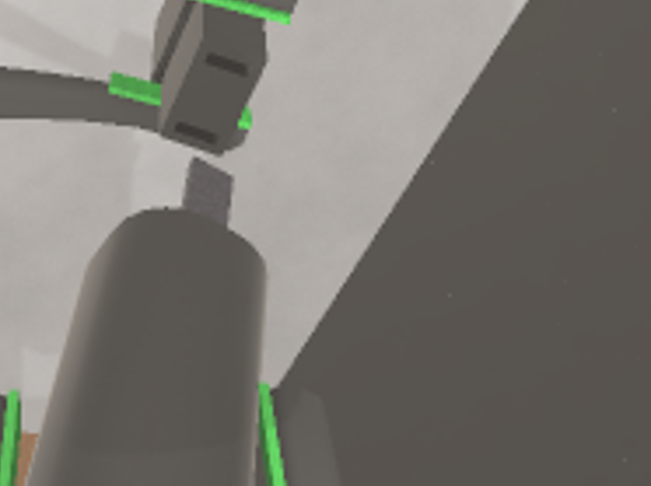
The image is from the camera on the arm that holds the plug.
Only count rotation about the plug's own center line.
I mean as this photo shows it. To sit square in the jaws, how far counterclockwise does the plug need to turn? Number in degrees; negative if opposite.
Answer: 30
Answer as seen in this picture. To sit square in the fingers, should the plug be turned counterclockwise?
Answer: Yes
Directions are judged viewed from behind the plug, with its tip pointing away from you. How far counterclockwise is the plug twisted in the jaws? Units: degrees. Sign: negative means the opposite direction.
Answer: -30
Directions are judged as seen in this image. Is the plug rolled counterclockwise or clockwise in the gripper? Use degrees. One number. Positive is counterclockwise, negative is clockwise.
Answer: -30
